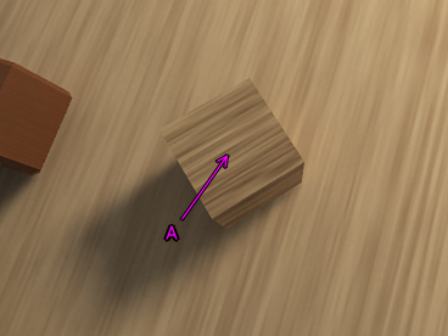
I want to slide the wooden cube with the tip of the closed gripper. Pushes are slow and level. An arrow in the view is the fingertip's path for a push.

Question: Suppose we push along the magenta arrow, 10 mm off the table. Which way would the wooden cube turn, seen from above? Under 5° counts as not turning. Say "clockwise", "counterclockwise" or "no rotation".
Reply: clockwise

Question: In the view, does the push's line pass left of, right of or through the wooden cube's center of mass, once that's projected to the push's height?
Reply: Left of it

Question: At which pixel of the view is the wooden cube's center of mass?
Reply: [237, 158]

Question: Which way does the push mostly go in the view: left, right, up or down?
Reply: up

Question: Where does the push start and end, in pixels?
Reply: From [182, 218] to [226, 156]
